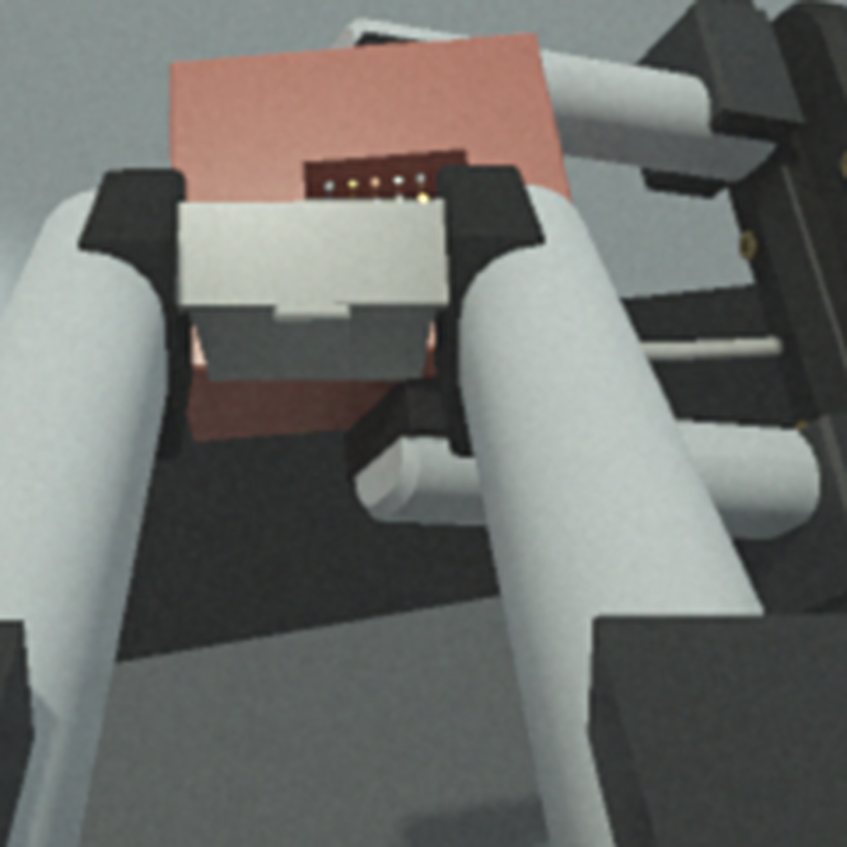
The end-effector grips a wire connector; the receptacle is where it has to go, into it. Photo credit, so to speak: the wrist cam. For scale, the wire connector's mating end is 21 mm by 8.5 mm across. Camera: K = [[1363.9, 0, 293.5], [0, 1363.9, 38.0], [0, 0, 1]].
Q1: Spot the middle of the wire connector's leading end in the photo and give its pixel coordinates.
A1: (314, 338)
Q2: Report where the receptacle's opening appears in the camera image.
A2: (387, 185)
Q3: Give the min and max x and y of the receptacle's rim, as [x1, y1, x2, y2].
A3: [301, 148, 476, 223]
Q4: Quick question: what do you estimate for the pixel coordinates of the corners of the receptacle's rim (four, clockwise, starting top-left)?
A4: (301, 161), (465, 148), (476, 209), (307, 223)
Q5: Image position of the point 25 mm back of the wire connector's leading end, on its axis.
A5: (311, 257)
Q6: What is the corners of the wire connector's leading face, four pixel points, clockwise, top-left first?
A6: (212, 299), (416, 296), (420, 379), (210, 381)
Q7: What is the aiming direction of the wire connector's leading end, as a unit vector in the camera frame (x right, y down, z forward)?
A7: [0.02, 0.47, 0.88]
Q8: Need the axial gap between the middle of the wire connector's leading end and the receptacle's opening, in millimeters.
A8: 24.8 mm
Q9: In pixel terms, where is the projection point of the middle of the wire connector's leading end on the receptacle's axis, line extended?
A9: (389, 77)
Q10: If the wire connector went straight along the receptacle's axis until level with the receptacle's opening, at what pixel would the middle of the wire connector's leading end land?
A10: (322, 426)
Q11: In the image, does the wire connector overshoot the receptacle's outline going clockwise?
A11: Yes.
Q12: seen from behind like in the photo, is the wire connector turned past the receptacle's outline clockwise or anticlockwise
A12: clockwise
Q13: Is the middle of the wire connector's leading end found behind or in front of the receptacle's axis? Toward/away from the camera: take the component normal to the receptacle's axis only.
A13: In front
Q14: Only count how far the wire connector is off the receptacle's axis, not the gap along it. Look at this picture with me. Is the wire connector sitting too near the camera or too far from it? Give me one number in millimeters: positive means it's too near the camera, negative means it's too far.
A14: +31.9 mm
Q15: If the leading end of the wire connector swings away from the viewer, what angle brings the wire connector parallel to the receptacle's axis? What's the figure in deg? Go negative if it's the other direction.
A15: -8
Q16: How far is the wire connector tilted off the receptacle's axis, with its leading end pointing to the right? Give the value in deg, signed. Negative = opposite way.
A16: -1
